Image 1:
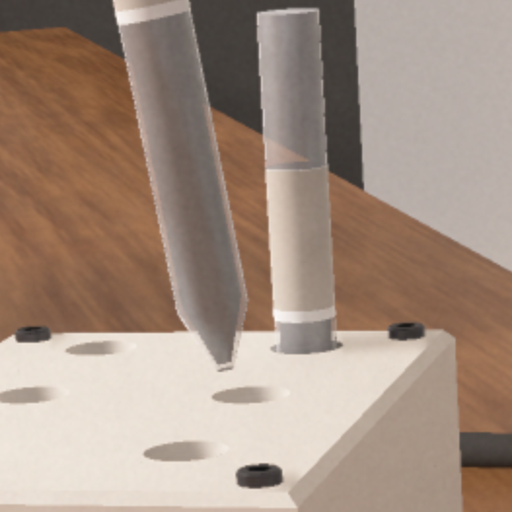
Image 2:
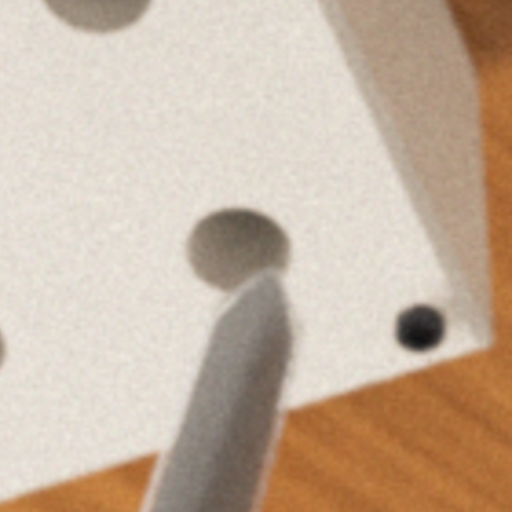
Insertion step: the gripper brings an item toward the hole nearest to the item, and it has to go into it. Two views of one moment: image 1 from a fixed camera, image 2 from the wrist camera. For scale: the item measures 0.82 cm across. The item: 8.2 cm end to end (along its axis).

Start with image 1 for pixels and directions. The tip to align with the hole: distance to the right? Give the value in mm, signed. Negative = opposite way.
-5.1
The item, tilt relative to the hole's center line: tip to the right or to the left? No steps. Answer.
right
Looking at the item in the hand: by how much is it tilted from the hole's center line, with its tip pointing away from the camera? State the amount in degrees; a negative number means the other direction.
-1
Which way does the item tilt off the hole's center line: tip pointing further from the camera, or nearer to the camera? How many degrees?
nearer, 1°
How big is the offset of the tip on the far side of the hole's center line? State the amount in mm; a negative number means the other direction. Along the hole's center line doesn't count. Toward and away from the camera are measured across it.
0.5
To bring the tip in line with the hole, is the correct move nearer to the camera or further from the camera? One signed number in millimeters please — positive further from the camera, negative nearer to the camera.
-0.5
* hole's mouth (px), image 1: (185, 451)
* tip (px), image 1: (225, 369)
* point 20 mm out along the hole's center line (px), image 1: (174, 280)
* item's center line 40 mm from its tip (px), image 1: (155, 24)
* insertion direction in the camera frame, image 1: [0.07, 0.97, 0.22]
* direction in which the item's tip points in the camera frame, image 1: [0.20, 0.96, 0.19]
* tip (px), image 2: (271, 276)
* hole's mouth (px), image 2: (239, 251)
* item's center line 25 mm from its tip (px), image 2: (210, 482)
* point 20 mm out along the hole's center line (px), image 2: (218, 386)
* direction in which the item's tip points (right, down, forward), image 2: [0.06, -0.57, 0.82]
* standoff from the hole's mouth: 9.2 mm
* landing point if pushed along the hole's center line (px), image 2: (278, 219)
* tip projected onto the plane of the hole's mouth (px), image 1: (230, 447)
